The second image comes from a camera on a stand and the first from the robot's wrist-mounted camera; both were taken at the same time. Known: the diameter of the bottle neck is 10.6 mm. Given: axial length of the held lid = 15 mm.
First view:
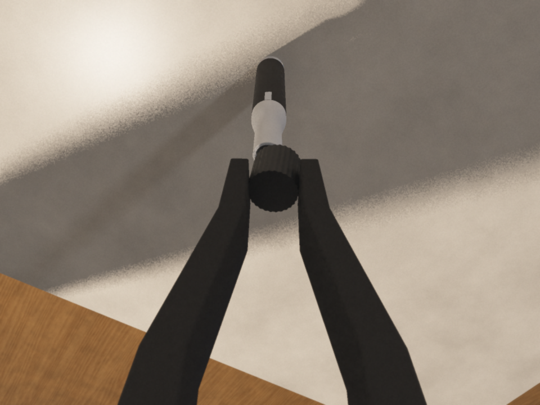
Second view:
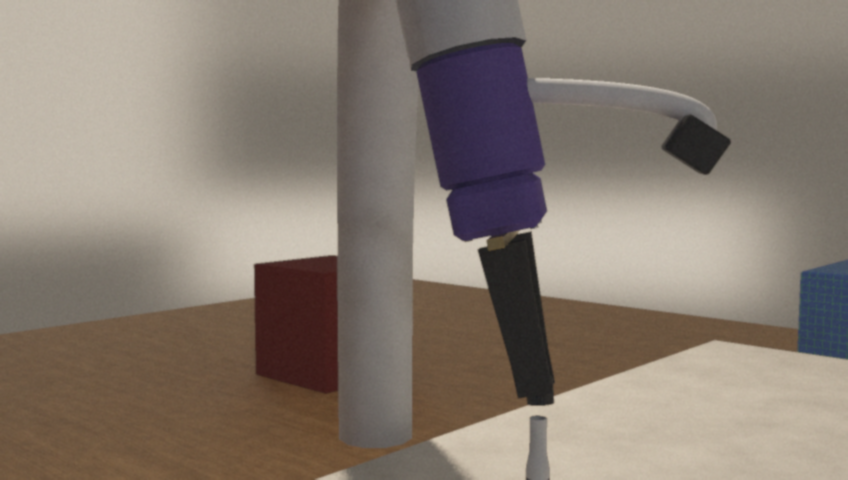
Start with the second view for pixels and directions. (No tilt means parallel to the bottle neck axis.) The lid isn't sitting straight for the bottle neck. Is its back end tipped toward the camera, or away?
Away
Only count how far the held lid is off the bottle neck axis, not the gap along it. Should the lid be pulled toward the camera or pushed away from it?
pushed
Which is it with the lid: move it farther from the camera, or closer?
Move it farther from the camera, 4 mm.
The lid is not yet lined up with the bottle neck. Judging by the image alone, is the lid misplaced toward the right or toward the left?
Toward the right
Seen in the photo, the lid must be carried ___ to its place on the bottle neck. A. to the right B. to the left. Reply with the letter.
B
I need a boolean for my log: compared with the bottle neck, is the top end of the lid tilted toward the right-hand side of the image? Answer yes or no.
no
